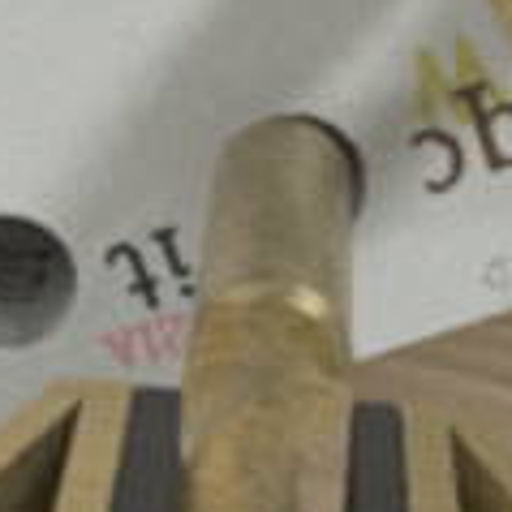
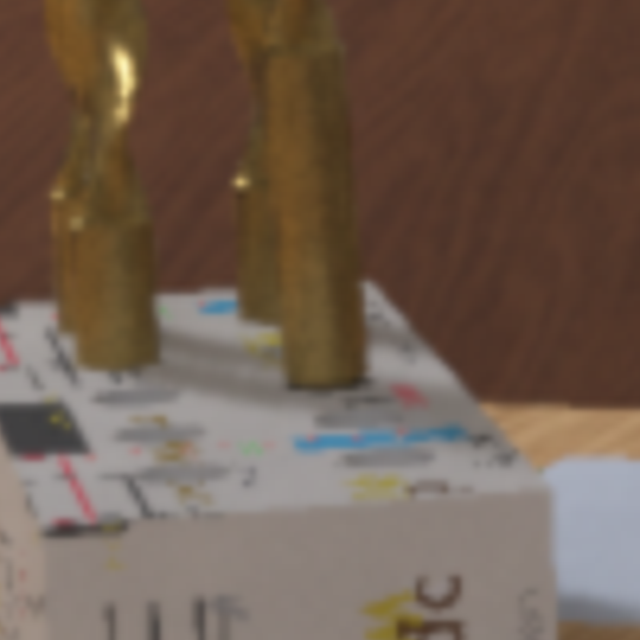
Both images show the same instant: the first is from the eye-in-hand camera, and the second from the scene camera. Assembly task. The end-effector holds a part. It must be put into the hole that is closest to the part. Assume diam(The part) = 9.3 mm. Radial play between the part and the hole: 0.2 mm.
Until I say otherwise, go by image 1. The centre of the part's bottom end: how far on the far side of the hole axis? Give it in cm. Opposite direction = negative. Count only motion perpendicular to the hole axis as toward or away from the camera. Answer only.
0.0

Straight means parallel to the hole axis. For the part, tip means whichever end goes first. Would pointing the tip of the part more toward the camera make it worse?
No

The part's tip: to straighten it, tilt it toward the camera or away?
Toward, by 2°.

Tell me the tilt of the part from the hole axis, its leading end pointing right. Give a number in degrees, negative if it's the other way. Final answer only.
2

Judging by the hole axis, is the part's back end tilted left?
Yes
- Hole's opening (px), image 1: [295, 183]
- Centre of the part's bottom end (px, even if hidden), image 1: [281, 183]
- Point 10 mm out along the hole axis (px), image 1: [297, 231]
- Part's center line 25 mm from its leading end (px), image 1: [273, 296]
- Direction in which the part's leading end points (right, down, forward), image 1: [0.00, -0.36, 0.93]
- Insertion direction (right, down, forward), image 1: [-0.03, -0.40, 0.92]
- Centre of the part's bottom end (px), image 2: [327, 382]
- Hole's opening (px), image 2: [330, 383]
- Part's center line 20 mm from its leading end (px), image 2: [312, 200]
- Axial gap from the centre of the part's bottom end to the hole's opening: 0.0 cm
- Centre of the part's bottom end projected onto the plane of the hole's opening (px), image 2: [327, 385]
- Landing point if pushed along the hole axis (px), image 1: [281, 181]

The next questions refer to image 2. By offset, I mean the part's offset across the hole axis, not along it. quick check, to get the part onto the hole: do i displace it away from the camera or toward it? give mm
away from the camera, 1 mm

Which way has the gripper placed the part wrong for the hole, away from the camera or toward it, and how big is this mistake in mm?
Toward the camera, 1 mm.
